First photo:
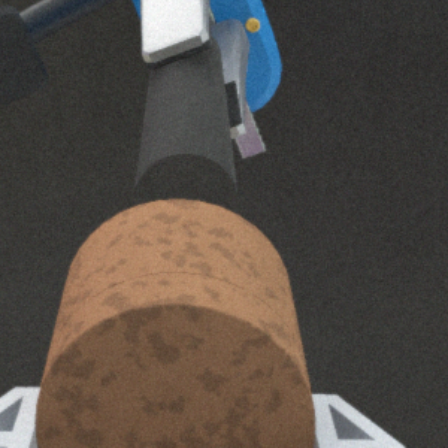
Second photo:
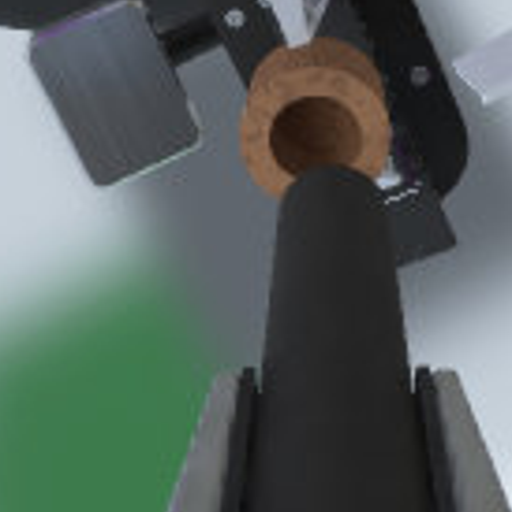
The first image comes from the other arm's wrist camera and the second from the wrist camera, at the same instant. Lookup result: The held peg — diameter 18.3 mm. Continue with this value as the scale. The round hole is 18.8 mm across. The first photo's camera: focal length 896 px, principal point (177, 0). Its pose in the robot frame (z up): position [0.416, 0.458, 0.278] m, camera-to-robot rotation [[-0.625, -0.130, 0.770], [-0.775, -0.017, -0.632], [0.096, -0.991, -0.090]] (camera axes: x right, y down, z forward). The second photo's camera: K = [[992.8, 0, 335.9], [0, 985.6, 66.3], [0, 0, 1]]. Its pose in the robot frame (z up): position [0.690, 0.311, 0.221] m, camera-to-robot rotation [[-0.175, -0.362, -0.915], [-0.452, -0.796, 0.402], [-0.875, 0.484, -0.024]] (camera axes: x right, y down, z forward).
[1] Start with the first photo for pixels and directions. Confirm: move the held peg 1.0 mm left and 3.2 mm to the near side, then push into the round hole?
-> Yes. It's already straight, so go ahead.
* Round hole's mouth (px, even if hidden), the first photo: (177, 303)
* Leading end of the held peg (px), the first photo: (185, 202)
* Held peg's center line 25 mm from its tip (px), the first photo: (186, 145)
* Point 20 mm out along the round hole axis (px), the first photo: (179, 230)
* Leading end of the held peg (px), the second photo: (333, 214)
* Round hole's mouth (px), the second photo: (315, 139)
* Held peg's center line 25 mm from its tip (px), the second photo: (334, 290)
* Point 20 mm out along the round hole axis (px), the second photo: (314, 178)
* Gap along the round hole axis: 36.0 mm
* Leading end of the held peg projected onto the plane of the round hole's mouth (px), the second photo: (332, 138)
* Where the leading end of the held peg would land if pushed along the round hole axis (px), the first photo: (185, 324)
